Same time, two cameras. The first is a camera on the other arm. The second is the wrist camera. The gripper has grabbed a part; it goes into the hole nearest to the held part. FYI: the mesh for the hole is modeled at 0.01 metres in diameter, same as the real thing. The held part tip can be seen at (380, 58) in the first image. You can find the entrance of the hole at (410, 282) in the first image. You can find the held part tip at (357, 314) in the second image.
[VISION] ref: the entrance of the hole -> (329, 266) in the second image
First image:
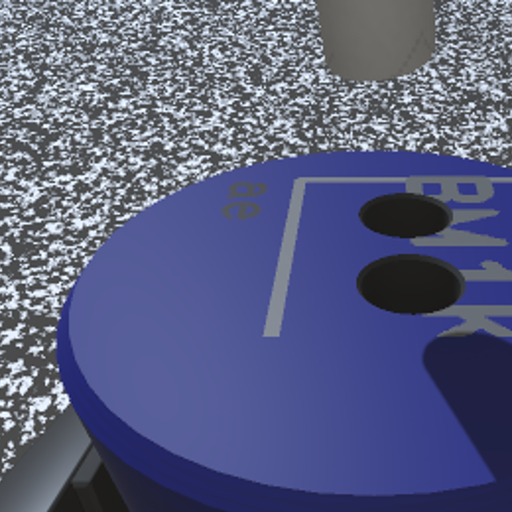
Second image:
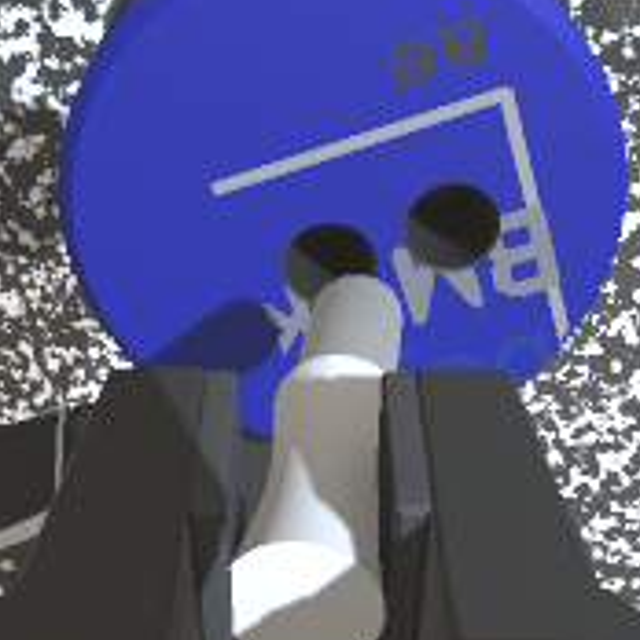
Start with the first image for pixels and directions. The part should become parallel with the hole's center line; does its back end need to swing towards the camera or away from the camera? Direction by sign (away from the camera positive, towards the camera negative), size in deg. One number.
+5
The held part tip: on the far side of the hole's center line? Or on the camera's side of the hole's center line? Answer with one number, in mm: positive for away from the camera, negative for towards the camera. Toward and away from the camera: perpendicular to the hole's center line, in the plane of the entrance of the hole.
+3.6
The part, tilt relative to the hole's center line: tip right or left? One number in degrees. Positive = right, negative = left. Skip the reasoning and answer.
+6
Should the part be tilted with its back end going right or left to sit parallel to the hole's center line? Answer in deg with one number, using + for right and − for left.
+6
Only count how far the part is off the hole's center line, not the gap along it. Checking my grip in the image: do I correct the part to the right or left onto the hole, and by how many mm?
Right, 3.3 mm
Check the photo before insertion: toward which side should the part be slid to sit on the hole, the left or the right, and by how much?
The right, 3.3 mm
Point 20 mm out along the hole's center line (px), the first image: (424, 34)
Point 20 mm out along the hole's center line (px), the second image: (331, 364)
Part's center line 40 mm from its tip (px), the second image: (306, 581)
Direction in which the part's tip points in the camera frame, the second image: [0.11, -0.55, 0.83]
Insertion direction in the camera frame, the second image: [-0.01, -0.62, 0.79]
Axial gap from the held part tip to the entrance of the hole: 17.6 mm
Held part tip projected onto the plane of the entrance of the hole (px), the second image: (352, 232)
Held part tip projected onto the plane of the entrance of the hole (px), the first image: (378, 262)
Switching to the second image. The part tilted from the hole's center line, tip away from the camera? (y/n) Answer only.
Yes
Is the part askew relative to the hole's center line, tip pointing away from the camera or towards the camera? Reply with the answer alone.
Away
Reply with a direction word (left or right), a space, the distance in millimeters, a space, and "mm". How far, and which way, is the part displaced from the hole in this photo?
right 2.7 mm
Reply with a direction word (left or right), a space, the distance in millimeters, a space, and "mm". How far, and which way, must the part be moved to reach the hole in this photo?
left 2.7 mm
